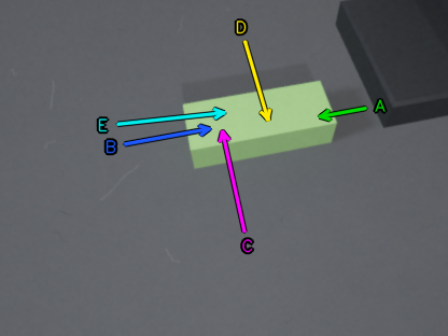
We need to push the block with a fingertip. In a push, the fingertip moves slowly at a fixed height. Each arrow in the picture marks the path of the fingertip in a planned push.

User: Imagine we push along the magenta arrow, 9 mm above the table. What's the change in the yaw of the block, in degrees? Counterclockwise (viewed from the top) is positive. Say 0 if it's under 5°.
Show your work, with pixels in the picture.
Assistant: The push goes from (244, 231) to (222, 131).
In the picture, it goes mostly up.
The center of mass is at (258, 123).
The push's line passes left of the center of mass.
Pushing up, left of the center of mass, turns it clockwise.
Answer: -25
